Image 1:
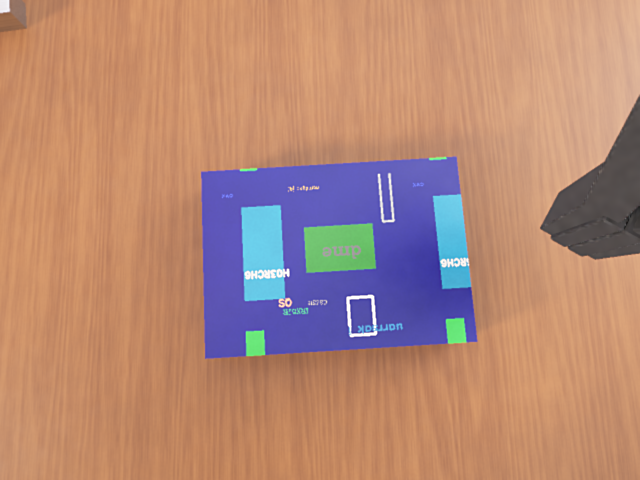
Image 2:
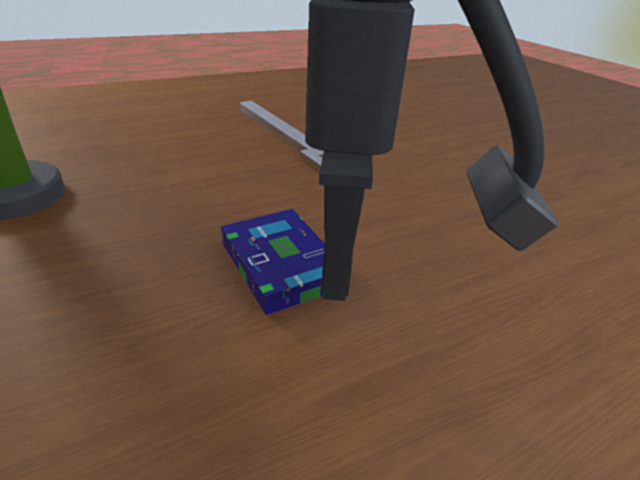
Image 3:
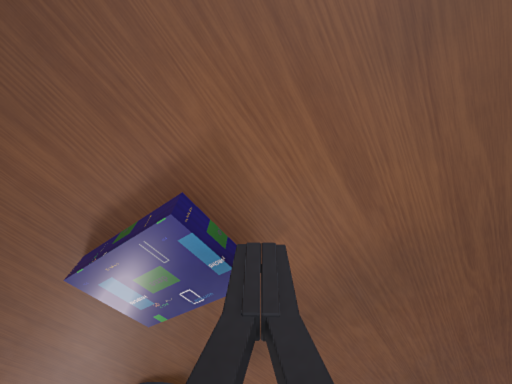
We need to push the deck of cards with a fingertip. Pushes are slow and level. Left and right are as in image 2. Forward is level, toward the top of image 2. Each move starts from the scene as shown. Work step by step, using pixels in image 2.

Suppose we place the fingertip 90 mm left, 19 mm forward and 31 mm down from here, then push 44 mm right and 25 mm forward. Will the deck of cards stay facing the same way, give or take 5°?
Center of mass: (280, 255)
Path: (208, 299) to (272, 278)
Looking along the push, its line passes 20 mm right of the center of mass.
Pushing on the right turns it counterclockwise.
Answer: No.

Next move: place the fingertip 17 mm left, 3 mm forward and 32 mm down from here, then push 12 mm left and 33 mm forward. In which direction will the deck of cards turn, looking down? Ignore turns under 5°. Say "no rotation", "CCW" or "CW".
Center of mass: (280, 255)
Path: (307, 319) to (293, 287)
Looking along the push, its line passes 1 mm right of the center of mass.
That leaves almost no lever to turn it.
Answer: no rotation
